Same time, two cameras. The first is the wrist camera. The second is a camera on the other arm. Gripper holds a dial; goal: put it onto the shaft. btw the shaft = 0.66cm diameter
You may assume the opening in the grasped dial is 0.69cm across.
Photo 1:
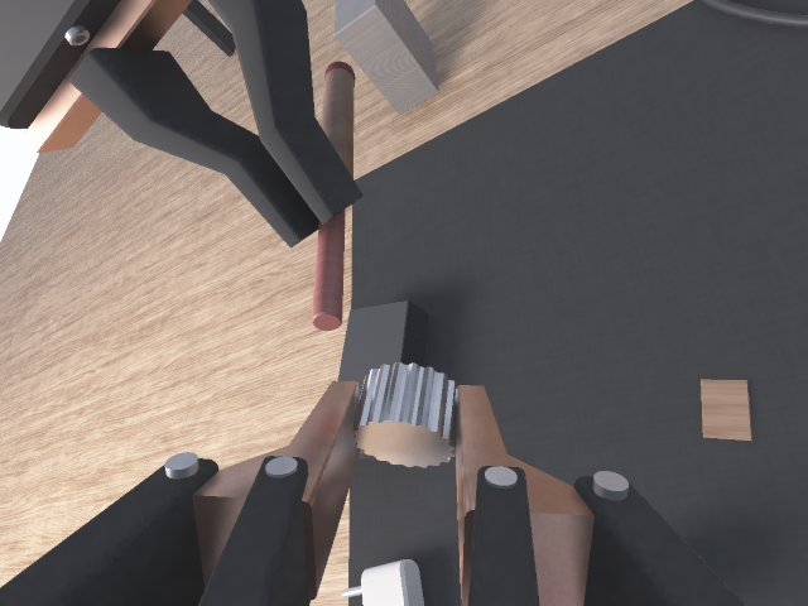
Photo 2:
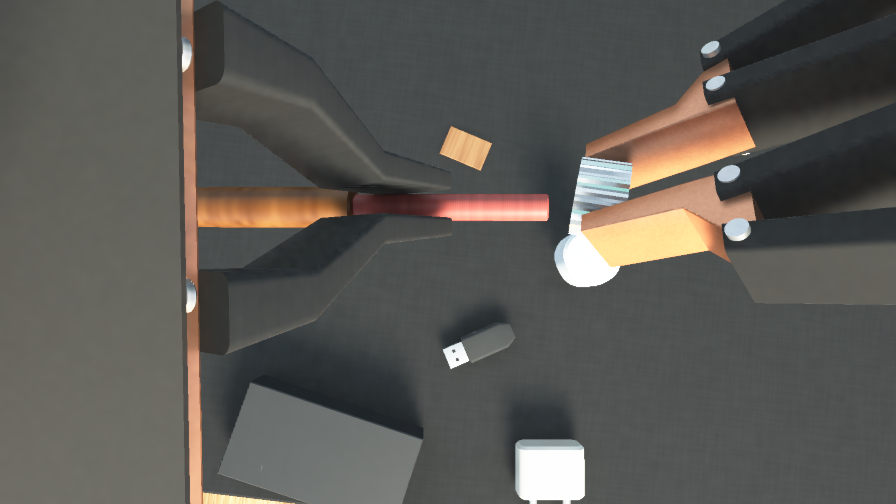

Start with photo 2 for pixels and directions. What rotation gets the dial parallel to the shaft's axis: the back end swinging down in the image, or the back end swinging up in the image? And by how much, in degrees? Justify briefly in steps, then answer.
Leading end at (575, 195)
10 mm back along its center line: (611, 201)
If it were straight, that would be at (611, 195)
The difference has a component of 5.6 px down in the image
At about 3.6 px/mm, that's 5.6 / 3.6 = 1.6 mm
Its back end leans asin(1.6 / 10) = 9° that way, so its leading end points up in the image
So: 9° up
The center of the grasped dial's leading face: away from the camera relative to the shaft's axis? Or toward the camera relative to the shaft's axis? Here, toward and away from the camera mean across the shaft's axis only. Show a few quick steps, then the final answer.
Photo 2: leading end at (575, 195), shaft at (548, 207)
Photo 1: leading end at (412, 389), shaft at (326, 322)
Let g be the gap along the axis, d the offset away from photo 2's camera, and s the offset downward in photo 2
s ≈ -3.1 mm
In photo 2 it looks 7.6 mm out along the axis: 1.0 g - 0.07 d = 7.6
In photo 1 it looks 19.7 mm across the axis (right is positive): 0.8 d - 0.6 s = 19.7
Solving: g = 9.2 mm, d = 22.3 mm
So: Away
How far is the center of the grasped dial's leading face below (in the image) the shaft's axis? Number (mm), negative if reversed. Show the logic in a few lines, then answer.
Leading end at (575, 195), shaft at (548, 207)
Gap along the axis ≈ 9.3 mm
Pushed straight on, it lands at (542, 195)
Its miss has a component of 11.6 px up in the image
Scale that way ≈ 3.81 px/mm
Offset = 11.6 / 3.81 = 3.0 mm
So: -3.0
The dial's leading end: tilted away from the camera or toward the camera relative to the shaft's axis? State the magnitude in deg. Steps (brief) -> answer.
Leading end at (575, 195)
10 mm back along its center line: (611, 201)
If it were straight, that would be at (611, 195)
The difference has a component of 1.0 px toward the camera
At about 0.68 px/mm, that's 1.0 / 0.68 = 1.5 mm
Its back end leans asin(1.5 / 10) = 9° that way, so its leading end points away from the camera
So: 9° away
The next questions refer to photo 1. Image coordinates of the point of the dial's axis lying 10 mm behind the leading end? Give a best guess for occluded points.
(405, 430)
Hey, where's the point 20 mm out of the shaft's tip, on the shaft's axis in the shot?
(322, 406)
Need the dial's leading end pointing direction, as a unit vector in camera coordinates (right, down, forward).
[0.15, -0.76, 0.63]
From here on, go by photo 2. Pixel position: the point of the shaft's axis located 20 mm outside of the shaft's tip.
(632, 207)
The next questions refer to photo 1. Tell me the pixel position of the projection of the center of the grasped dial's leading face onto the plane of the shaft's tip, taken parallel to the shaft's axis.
(409, 355)
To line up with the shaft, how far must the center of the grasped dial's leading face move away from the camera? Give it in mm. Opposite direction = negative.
-13.0
